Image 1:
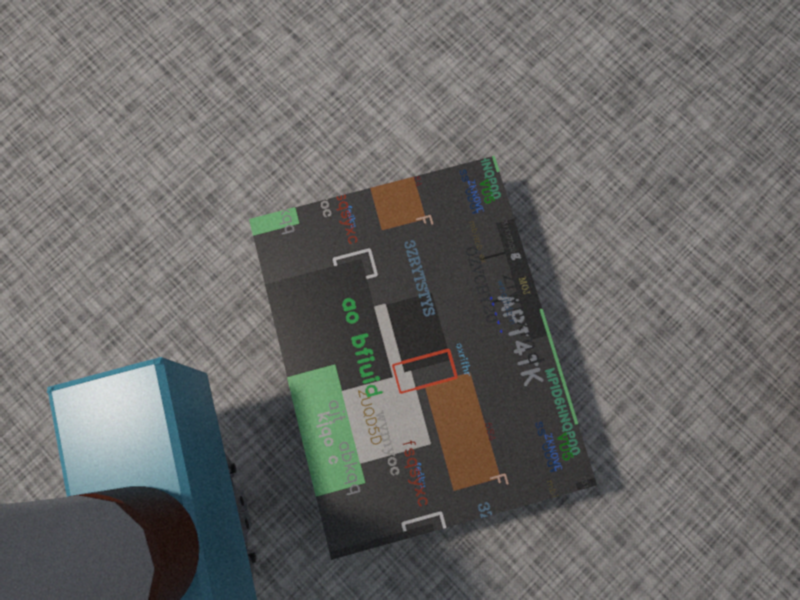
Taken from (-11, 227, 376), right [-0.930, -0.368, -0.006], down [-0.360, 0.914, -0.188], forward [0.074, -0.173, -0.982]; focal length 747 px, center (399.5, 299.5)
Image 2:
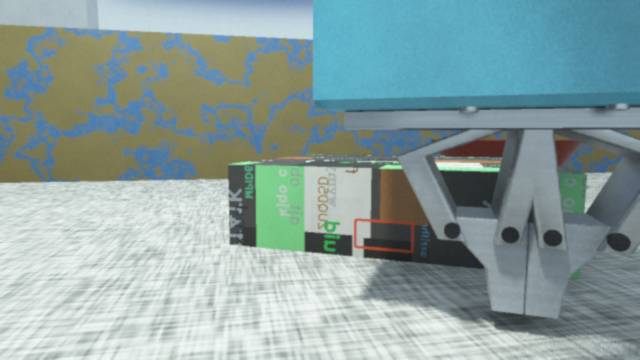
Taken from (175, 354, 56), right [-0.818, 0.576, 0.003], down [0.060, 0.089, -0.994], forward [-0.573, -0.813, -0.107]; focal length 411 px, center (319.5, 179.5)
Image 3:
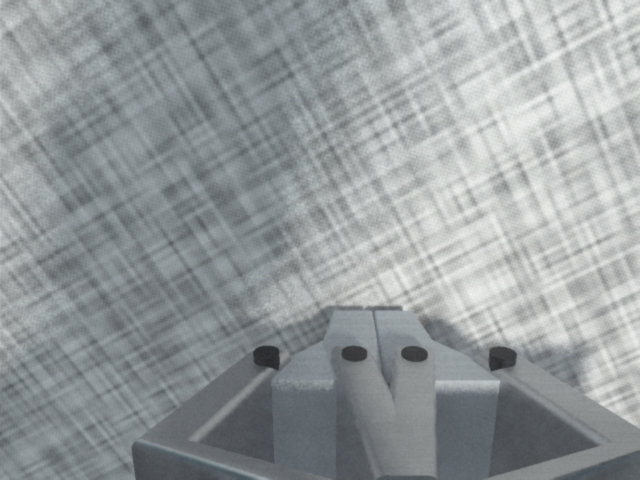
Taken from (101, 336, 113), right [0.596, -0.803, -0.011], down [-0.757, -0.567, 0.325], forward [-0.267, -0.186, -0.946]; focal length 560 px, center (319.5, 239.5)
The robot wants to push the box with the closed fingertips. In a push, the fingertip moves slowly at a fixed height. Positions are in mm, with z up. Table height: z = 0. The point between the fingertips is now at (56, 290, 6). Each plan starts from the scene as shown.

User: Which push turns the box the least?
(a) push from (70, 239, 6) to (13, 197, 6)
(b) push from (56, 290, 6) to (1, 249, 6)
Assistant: (a)

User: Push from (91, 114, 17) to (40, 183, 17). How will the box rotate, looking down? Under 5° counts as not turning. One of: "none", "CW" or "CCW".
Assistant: CCW

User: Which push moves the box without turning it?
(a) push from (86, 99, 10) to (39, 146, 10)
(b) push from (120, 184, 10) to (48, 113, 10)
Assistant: (a)

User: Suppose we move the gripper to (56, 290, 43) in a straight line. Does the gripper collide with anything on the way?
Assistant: No.

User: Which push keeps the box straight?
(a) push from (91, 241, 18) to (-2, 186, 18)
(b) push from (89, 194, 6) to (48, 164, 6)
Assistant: (a)

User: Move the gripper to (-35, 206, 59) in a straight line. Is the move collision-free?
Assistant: No

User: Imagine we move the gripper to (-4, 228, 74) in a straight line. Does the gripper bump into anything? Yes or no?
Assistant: Yes
